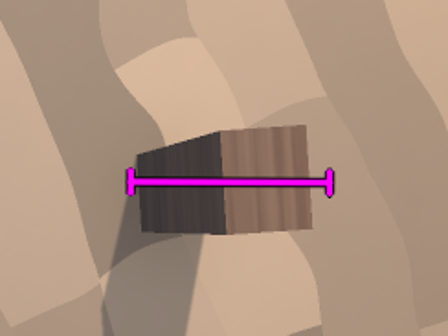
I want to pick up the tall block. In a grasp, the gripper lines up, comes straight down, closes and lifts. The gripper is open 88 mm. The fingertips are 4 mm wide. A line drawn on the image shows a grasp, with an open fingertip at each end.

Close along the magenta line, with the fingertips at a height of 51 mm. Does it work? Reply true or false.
true
